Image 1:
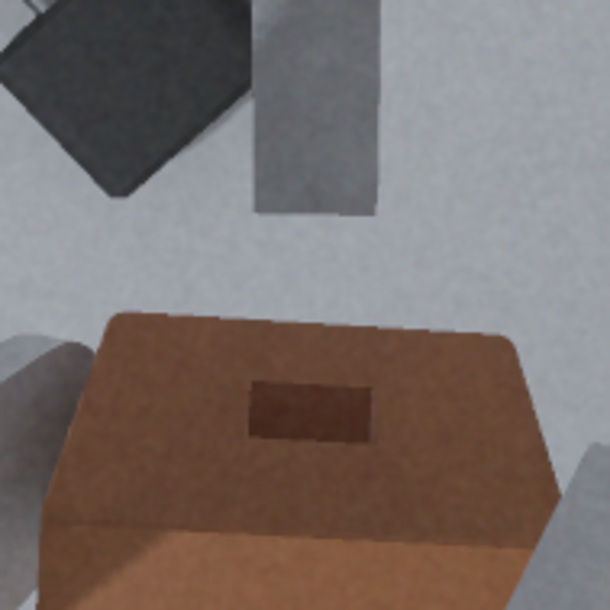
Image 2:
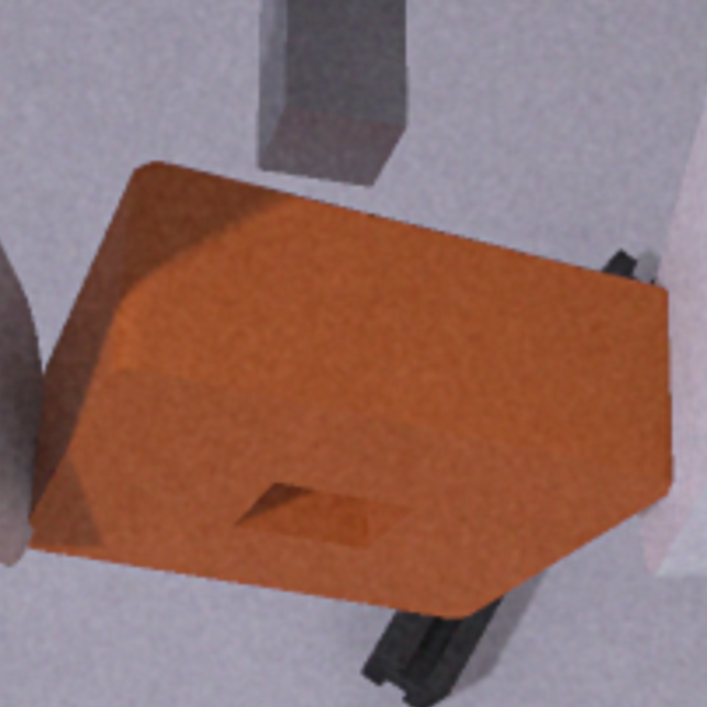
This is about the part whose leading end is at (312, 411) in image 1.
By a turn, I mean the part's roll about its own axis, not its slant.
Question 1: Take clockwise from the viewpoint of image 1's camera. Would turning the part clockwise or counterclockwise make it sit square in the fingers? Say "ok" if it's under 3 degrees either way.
clockwise
